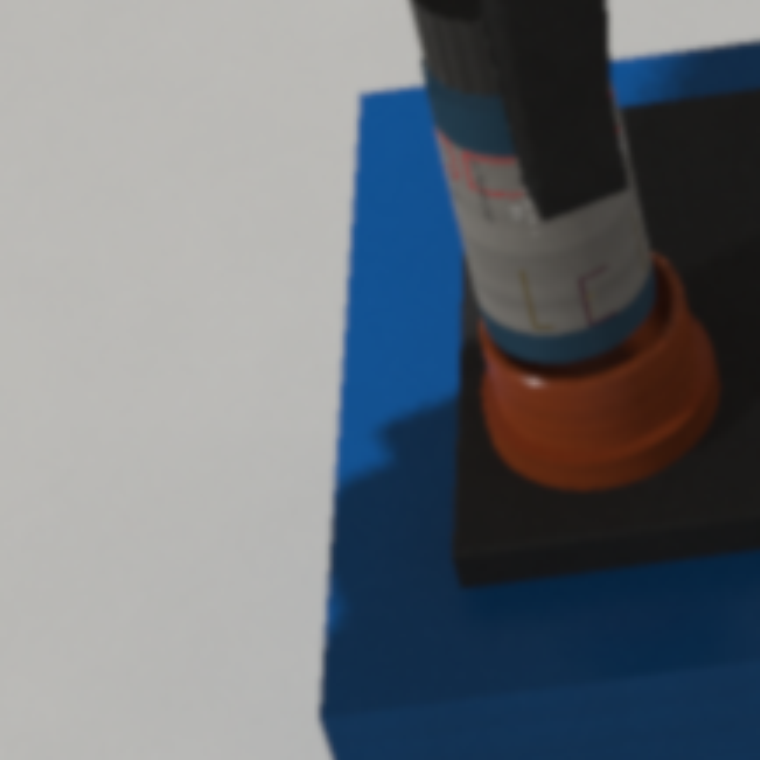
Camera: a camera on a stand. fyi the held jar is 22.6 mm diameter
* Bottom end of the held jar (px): (571, 310)
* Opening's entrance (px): (581, 310)
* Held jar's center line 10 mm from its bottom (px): (558, 254)
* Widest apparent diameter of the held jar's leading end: 144 px
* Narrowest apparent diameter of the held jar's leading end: 97 px
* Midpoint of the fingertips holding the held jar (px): (537, 116)
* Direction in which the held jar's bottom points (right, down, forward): [0.11, 0.79, 0.60]
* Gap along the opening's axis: 1 mm
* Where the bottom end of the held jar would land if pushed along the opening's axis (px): (573, 318)
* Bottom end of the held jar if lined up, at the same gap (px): (579, 302)
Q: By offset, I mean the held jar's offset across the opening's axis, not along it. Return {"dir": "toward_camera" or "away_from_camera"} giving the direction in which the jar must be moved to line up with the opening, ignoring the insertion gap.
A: {"dir": "away_from_camera"}
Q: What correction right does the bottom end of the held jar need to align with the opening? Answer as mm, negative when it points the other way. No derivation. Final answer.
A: +1
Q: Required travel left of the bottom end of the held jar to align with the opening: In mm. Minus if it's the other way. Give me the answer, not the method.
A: -1
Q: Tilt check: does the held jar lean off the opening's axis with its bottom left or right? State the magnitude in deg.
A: Left, 1°
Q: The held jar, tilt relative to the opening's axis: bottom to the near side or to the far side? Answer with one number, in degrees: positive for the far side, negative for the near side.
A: -1
